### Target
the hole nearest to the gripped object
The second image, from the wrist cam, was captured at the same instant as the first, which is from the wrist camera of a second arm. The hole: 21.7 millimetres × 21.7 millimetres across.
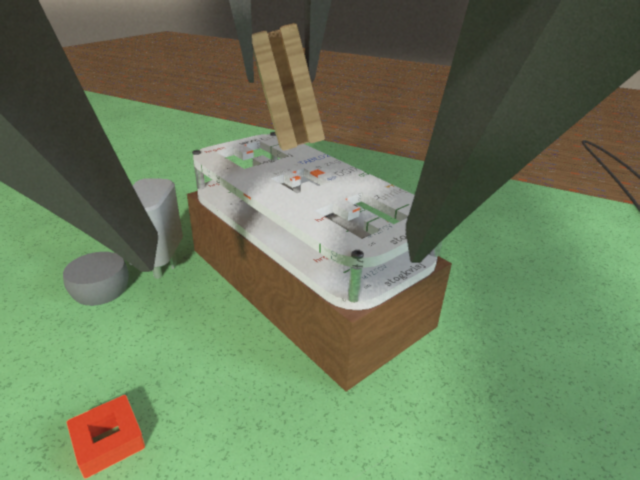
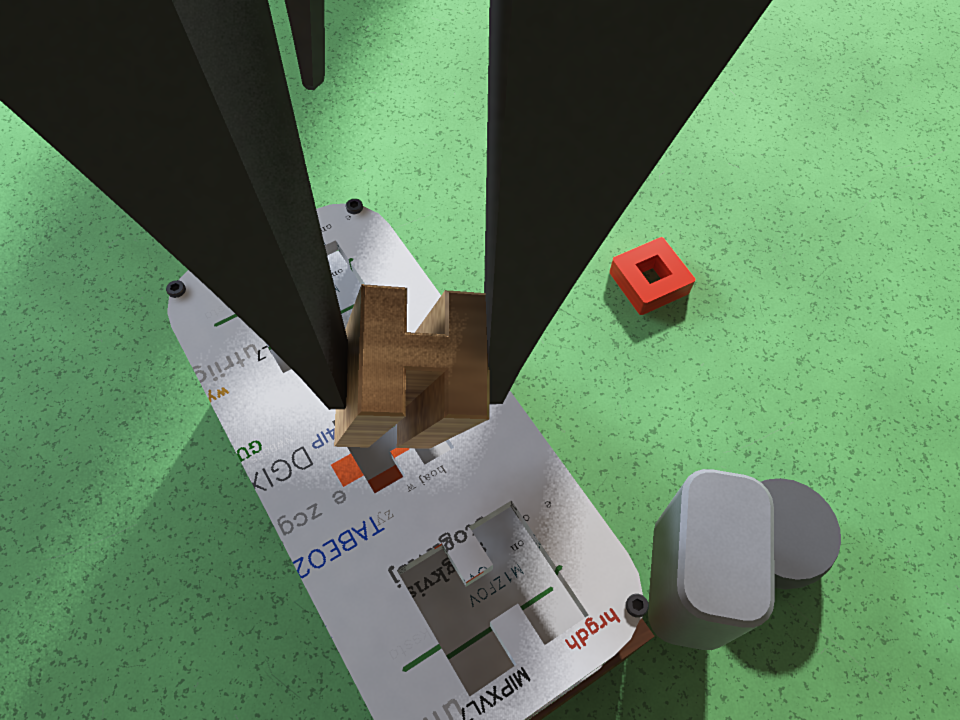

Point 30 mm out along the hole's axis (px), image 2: [379, 377]
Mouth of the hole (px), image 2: [392, 434]
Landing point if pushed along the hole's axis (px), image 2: [391, 435]
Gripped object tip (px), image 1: [301, 143]
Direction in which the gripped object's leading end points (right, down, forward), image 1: [0.25, 0.92, 0.30]
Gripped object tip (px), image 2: [383, 400]
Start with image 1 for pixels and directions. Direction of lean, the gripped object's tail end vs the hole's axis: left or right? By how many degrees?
Left, 16 degrees
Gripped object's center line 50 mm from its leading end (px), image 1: [272, 36]
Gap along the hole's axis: 19.2 mm
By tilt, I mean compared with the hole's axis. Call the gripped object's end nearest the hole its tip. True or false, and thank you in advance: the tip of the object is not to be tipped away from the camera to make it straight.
False
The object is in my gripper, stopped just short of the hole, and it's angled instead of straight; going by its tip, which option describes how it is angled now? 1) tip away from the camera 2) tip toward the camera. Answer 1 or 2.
2
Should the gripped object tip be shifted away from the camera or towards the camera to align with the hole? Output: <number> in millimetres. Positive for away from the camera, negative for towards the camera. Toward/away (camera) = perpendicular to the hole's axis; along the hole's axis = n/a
-0.3
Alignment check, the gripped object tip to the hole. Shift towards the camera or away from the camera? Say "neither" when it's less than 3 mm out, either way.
neither
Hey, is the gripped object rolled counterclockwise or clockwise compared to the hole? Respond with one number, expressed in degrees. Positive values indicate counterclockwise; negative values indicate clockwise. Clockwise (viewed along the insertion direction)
-30
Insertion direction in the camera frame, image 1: [-0.03, 0.84, 0.54]
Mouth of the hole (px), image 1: [300, 180]
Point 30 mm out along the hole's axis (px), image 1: [301, 122]
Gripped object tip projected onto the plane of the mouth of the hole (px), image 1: [301, 179]
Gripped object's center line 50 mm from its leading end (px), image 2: [424, 353]
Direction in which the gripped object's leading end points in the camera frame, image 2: [-0.25, 0.20, 0.95]
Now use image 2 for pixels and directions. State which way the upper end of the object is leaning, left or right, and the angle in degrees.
Right, 9 degrees
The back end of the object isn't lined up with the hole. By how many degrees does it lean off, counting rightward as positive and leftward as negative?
+9°
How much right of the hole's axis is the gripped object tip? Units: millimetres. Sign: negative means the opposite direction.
-0.4
